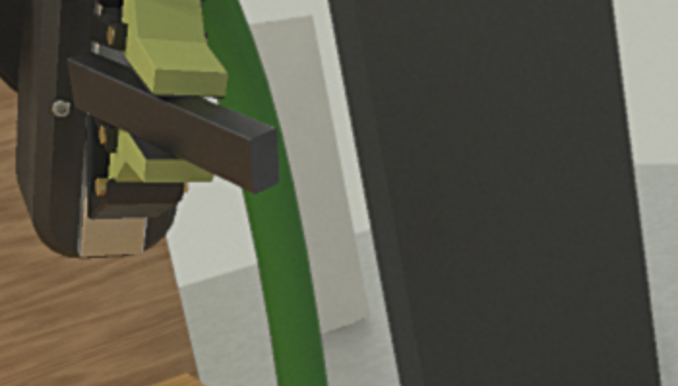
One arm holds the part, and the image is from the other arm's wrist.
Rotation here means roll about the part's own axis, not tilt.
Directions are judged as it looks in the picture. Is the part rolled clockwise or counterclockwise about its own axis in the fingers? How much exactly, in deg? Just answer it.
Counterclockwise, 12°
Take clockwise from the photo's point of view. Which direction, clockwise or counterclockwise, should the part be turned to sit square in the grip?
Clockwise
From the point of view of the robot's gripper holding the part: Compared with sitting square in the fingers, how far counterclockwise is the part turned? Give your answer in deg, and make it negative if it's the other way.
-12
